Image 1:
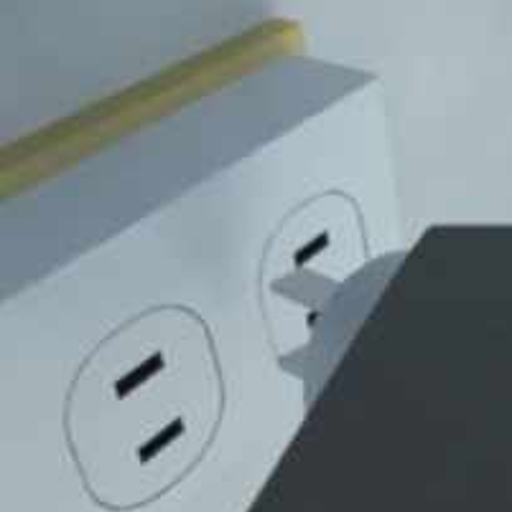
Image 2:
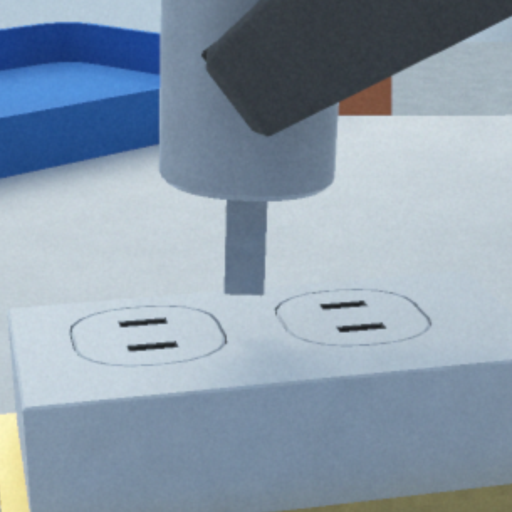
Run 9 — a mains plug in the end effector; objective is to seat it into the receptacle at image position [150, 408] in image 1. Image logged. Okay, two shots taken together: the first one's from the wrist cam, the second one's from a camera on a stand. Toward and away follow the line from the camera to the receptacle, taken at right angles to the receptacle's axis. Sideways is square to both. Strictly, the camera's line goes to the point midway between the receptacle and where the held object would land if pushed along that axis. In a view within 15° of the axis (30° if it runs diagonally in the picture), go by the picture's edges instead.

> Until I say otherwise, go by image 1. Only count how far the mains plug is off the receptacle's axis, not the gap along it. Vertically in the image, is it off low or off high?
High
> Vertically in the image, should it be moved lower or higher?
Lower
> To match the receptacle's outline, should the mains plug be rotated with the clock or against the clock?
against
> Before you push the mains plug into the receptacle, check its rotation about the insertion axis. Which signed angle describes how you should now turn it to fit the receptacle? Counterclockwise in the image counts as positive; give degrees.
+10°
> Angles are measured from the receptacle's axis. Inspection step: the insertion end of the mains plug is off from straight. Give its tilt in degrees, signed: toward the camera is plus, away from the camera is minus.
-4°
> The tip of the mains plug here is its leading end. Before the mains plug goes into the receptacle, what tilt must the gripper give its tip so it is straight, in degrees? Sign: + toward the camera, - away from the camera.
+4°
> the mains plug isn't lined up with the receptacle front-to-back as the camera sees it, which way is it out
back, away from the camera
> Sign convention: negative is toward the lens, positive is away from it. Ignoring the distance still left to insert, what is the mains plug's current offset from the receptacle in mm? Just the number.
5
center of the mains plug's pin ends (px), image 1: [288, 316]
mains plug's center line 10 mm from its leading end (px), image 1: [335, 338]
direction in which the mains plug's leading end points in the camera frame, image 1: [-0.77, -0.22, 0.60]
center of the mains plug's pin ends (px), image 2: [243, 281]
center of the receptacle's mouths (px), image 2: [352, 316]
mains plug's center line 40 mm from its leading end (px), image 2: [251, 34]
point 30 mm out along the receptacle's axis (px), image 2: [349, 142]
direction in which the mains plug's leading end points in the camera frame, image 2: [-0.06, 0.93, 0.35]
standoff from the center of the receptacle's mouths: 10 mm
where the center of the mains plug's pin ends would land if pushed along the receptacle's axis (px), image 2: [245, 339]
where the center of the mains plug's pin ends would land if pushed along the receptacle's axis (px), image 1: [242, 295]
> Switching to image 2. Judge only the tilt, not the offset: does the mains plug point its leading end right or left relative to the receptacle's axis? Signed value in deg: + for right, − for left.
-4
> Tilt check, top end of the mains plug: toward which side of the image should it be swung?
Left
